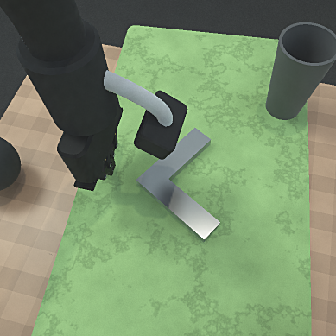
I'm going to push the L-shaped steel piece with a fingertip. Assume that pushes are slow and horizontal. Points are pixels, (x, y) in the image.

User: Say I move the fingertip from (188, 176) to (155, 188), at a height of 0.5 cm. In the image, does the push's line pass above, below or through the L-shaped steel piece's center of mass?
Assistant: Through it

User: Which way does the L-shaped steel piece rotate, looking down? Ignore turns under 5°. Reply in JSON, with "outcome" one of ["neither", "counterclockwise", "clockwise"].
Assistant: {"outcome": "neither"}
